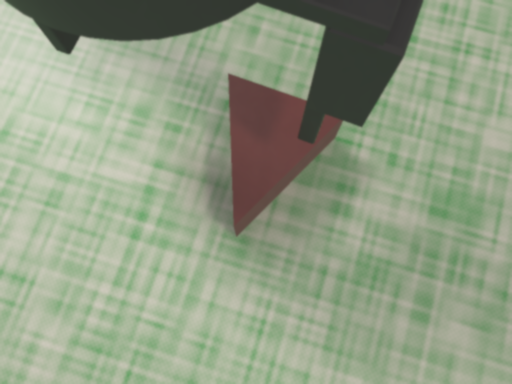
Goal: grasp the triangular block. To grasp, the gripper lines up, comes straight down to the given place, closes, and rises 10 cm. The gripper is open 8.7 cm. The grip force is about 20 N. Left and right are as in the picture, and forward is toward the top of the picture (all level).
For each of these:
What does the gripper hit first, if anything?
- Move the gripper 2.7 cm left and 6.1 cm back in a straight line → Nothing
